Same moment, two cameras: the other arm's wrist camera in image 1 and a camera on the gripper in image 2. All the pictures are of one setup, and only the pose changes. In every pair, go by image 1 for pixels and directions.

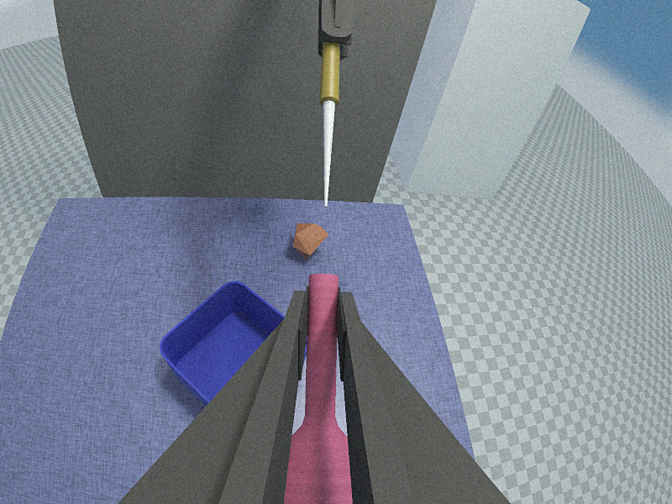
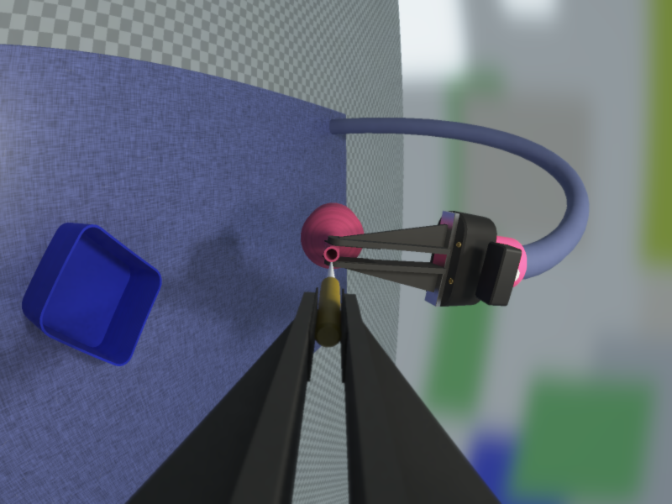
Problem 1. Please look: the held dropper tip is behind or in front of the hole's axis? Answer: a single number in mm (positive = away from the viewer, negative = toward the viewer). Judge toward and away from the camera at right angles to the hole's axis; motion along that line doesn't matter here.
0
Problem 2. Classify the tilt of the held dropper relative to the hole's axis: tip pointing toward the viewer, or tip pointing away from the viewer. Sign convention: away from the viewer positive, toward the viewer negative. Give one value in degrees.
0.0
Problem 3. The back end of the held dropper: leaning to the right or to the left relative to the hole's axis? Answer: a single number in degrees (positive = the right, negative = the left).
0.0
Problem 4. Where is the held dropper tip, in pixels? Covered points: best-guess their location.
(325,206)
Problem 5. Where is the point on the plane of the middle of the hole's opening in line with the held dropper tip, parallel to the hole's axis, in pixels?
(323,276)
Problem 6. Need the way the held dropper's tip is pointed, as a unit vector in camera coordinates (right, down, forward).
[-0.02, 0.97, -0.25]
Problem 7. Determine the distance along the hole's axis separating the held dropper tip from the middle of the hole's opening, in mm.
29 mm

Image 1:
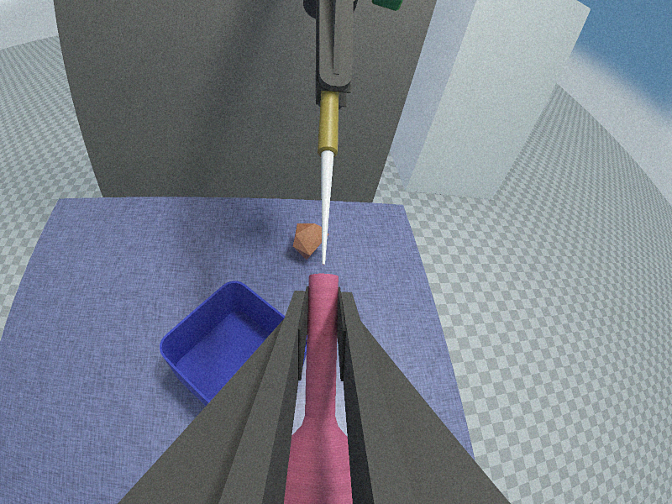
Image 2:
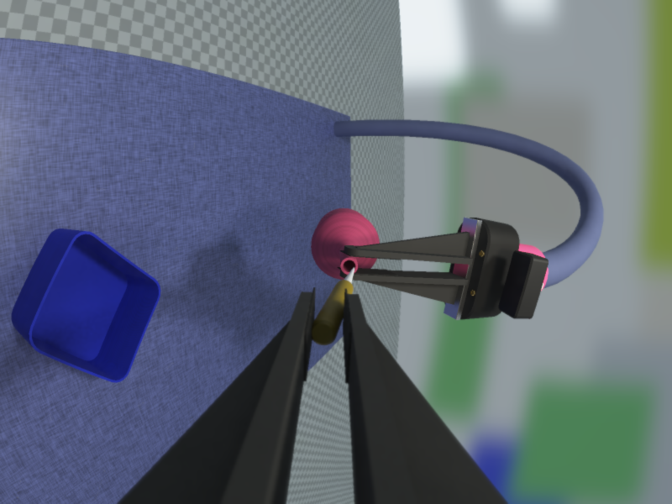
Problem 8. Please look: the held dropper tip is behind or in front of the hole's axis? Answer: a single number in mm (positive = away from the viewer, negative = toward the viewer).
-3
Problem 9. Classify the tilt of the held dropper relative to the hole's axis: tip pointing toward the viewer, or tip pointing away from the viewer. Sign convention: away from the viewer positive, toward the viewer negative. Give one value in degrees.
-8.3
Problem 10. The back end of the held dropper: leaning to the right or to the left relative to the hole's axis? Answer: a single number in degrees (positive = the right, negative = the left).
+0.3
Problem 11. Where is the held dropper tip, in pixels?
(323,264)
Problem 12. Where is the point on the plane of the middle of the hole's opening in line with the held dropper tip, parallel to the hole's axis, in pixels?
(323,275)
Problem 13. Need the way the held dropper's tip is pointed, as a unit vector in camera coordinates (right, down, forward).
[-0.02, 0.92, -0.39]
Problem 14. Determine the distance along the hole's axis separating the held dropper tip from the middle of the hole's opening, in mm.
4 mm

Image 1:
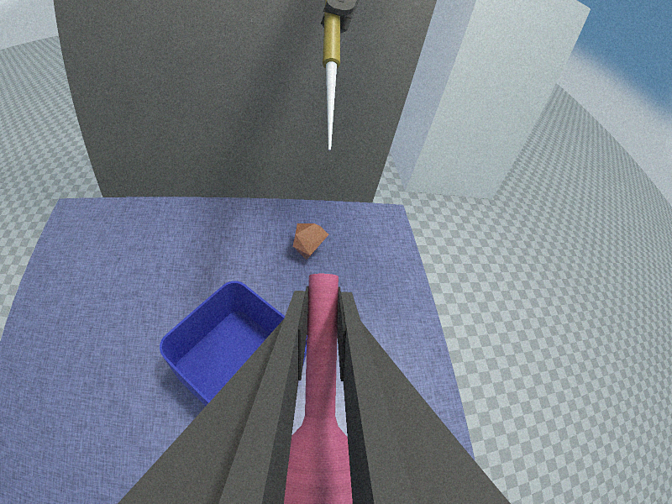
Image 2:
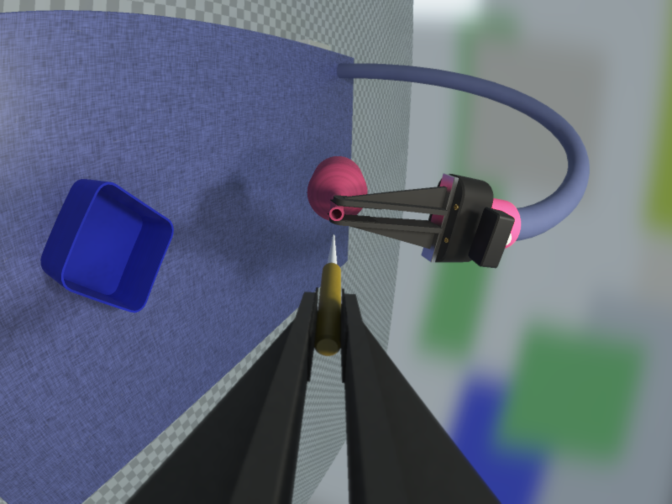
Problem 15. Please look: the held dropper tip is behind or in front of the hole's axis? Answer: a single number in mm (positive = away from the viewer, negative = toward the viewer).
+2
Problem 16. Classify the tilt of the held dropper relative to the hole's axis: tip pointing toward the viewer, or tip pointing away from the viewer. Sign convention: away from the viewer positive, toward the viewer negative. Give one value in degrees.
0.0
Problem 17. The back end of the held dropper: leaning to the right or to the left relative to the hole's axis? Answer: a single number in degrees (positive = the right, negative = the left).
-0.5
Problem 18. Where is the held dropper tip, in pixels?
(329,149)
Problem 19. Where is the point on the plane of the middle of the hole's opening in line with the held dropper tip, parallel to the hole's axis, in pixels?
(326,277)
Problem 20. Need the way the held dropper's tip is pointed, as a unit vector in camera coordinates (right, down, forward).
[-0.01, 0.97, -0.25]
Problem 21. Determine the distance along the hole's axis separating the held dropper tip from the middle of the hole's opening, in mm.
57 mm
